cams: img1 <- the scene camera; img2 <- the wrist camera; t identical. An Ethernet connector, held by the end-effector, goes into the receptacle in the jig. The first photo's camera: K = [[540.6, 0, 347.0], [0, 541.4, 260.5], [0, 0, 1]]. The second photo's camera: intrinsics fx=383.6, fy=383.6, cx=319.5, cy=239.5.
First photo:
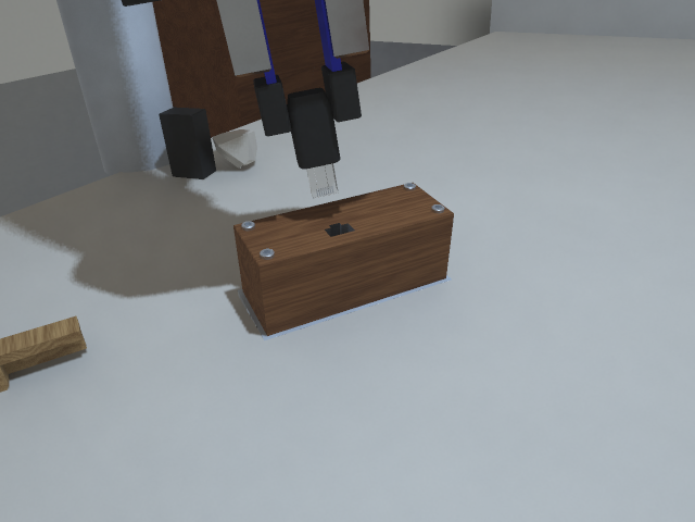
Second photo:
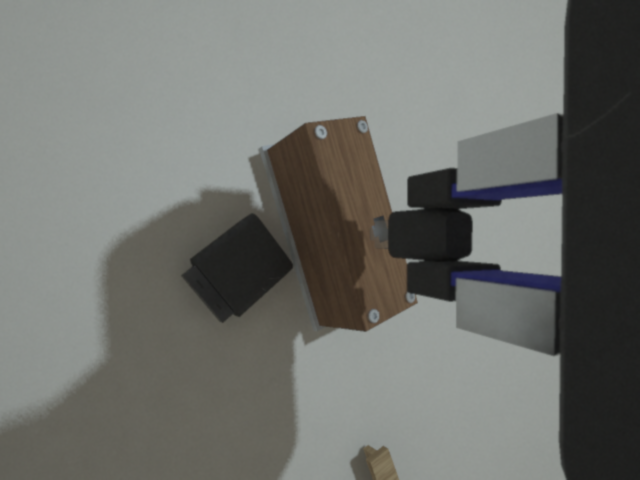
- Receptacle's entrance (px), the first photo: (339, 230)
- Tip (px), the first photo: (324, 193)
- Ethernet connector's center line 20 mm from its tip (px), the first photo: (316, 150)
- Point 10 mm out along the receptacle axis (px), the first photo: (339, 210)
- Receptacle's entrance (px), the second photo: (381, 228)
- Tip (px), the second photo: (380, 234)
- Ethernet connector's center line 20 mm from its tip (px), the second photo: (410, 234)
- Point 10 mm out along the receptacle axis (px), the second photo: (396, 225)
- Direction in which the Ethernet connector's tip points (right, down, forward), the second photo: [-0.44, -0.02, 0.90]
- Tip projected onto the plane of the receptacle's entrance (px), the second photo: (362, 237)
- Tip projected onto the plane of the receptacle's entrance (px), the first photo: (325, 217)

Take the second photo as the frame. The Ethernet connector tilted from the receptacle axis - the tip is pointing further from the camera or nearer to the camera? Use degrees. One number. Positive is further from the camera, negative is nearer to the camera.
+9

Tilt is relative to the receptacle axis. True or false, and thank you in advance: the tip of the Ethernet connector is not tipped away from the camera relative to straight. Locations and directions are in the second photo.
False

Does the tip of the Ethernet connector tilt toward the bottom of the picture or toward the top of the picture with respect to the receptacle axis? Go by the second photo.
Up

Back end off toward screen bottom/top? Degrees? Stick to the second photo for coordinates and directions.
Toward screen bottom, 6°

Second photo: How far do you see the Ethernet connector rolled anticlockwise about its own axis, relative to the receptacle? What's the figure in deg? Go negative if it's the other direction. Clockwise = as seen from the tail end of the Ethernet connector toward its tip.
-16

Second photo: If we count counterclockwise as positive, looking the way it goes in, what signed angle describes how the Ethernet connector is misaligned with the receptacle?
-16°

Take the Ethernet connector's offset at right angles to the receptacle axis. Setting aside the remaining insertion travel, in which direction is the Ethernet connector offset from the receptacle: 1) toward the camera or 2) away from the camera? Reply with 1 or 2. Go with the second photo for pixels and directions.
1

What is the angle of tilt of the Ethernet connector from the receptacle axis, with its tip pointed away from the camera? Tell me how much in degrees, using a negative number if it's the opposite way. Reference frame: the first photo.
-7

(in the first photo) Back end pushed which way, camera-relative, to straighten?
Toward the camera.
